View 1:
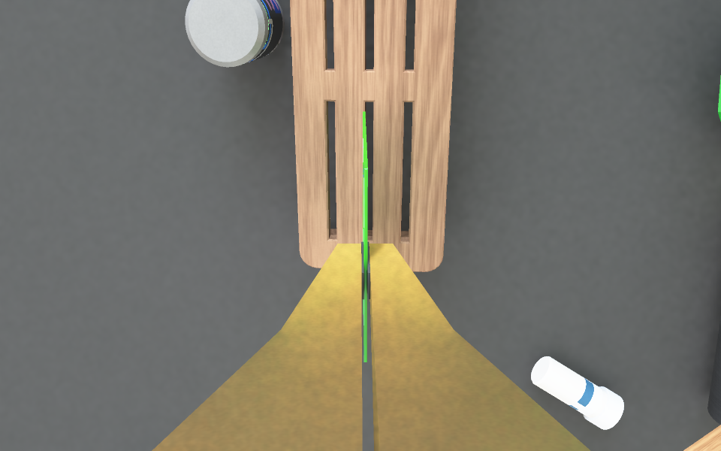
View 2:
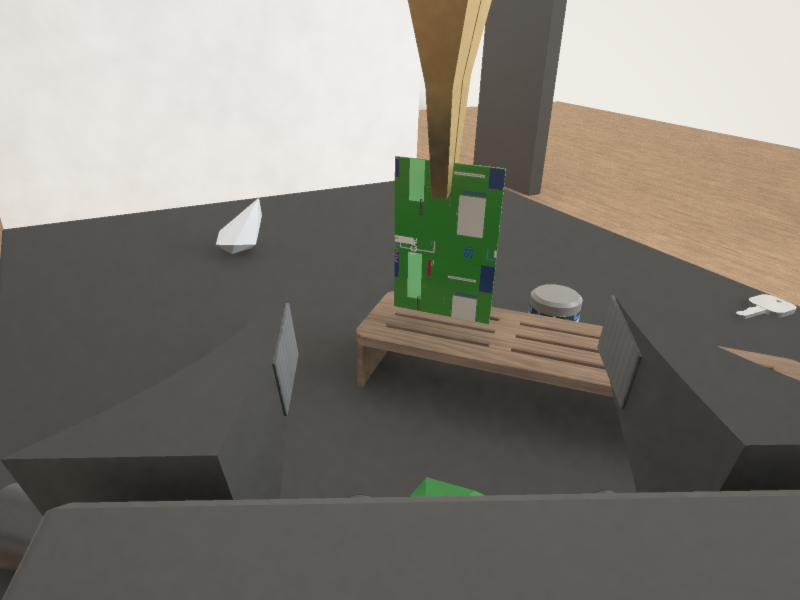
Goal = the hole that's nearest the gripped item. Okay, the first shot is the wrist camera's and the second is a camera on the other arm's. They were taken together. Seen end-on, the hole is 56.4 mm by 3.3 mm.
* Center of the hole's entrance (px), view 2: [442, 322]
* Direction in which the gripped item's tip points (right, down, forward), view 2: [-0.01, 0.85, 0.53]
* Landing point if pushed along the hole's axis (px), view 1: [364, 178]
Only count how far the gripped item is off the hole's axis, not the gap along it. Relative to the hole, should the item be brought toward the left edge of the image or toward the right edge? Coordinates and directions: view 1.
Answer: It should be brought toward the right edge.
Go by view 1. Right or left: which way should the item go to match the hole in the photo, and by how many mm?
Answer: Right, 1.1 mm
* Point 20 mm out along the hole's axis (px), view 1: [364, 189]
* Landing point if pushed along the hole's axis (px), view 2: [440, 320]
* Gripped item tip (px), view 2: [440, 314]
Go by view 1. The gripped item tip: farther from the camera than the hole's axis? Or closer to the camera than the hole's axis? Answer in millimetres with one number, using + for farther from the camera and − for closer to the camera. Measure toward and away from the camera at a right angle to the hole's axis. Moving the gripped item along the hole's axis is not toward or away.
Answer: 2.3
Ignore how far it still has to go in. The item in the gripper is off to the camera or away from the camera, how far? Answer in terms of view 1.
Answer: Away from the camera, 2.3 mm.
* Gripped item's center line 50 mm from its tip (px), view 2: [445, 231]
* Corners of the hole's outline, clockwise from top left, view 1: [364, 102], [373, 102], [372, 241], [364, 240]
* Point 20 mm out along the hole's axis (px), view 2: [445, 289]
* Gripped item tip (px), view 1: [363, 181]
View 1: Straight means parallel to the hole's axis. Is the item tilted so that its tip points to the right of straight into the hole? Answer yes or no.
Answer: no
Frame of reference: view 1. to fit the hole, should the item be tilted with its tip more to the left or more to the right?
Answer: right
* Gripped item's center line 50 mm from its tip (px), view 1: [364, 224]
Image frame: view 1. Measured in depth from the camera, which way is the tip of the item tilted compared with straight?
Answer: Away from the camera
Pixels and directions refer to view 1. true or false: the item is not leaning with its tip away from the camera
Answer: false
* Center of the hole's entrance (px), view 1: [368, 174]
